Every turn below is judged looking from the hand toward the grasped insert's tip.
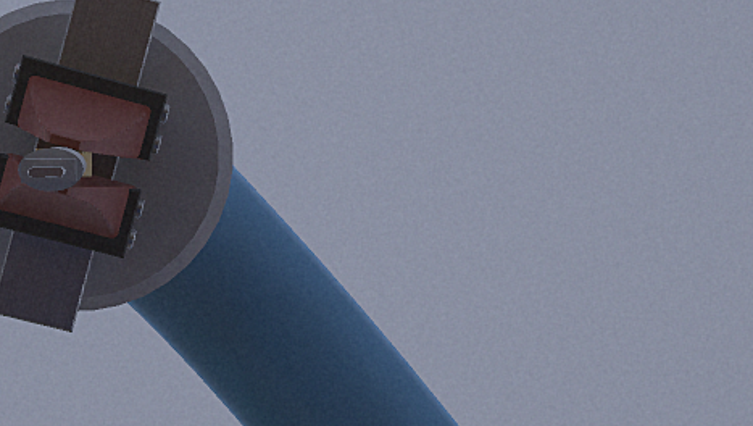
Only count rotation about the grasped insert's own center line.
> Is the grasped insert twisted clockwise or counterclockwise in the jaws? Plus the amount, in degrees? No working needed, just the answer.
clockwise, 16°
